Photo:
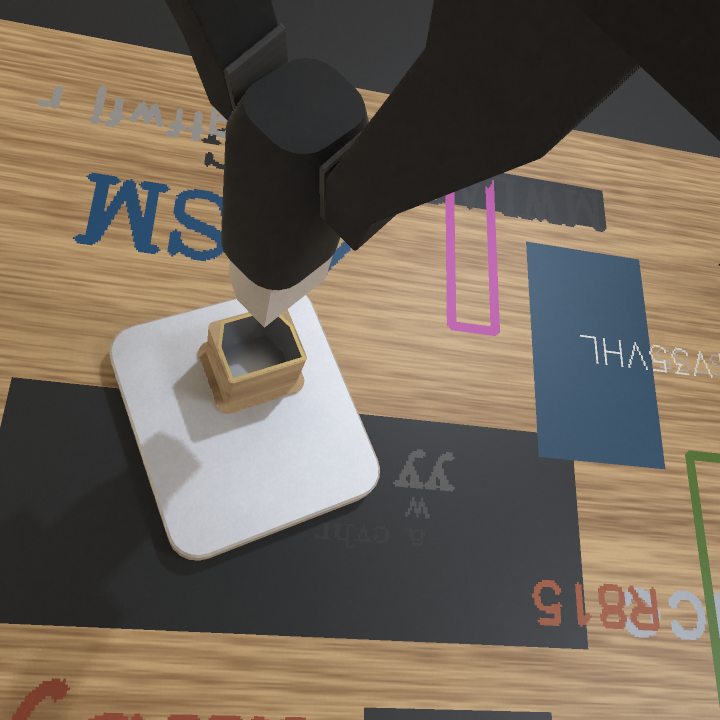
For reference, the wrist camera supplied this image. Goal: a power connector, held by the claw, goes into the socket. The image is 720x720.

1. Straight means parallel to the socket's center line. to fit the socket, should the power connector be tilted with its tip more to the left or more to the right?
left
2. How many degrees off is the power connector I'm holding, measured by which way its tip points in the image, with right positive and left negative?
2°
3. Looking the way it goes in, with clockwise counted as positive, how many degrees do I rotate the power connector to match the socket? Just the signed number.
+22
